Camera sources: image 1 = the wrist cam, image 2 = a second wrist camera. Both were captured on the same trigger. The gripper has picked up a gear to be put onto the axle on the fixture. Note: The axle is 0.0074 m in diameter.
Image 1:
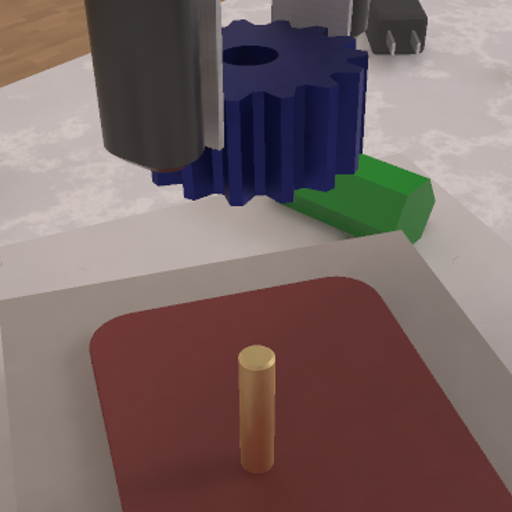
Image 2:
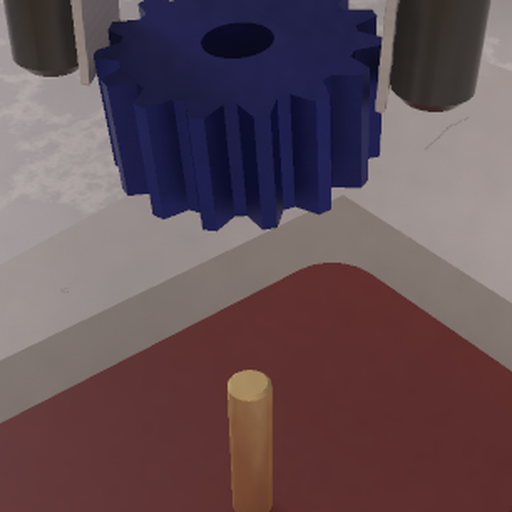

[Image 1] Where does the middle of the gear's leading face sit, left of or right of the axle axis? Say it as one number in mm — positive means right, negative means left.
-1

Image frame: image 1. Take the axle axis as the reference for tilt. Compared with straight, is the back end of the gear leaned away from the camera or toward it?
Away from the camera

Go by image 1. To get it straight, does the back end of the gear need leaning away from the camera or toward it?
Toward the camera

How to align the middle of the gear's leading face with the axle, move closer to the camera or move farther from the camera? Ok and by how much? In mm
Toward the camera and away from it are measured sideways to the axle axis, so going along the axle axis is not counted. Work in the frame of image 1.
0 mm
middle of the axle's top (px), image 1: (256, 355)
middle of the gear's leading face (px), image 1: (251, 152)
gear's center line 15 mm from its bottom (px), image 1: (248, 60)
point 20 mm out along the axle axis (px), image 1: (256, 273)
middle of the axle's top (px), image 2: (249, 382)
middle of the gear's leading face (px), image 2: (246, 149)
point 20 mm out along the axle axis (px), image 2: (246, 288)
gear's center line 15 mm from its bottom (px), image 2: (237, 45)
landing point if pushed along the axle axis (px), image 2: (252, 385)
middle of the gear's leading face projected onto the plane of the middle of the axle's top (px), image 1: (252, 355)
